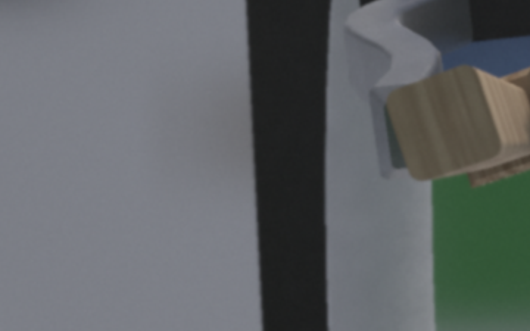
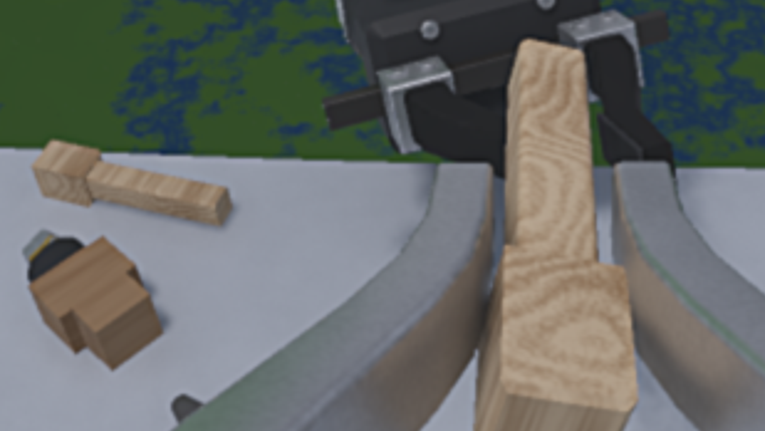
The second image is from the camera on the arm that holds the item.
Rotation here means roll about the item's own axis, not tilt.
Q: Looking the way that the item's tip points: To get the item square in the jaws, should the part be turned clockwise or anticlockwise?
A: Anticlockwise
